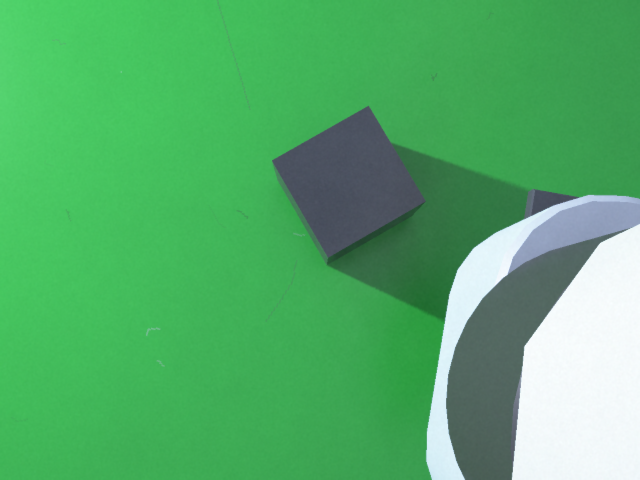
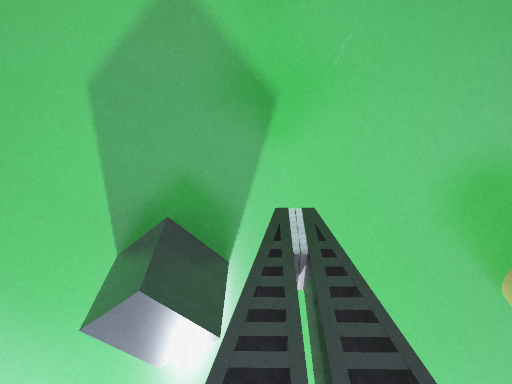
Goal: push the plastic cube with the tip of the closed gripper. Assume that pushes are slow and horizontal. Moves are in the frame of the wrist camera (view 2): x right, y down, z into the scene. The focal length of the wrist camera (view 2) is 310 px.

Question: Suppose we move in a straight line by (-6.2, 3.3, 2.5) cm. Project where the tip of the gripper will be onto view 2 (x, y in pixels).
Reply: (140, 297)

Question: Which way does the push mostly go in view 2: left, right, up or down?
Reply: left

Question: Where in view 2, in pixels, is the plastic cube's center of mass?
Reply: (162, 292)

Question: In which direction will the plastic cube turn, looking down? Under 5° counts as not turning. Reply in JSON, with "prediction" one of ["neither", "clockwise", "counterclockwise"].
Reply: {"prediction": "counterclockwise"}

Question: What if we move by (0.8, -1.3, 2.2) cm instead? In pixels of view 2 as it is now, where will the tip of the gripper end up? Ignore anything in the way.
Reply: (306, 188)

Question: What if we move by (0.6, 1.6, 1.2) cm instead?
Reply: (306, 265)

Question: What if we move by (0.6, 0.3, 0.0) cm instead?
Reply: (309, 236)

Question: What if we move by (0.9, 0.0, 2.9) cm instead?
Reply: (306, 219)

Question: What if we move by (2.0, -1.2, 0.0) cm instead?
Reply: (352, 190)

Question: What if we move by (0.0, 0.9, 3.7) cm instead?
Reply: (283, 236)

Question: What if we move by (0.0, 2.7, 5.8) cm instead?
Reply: (280, 264)
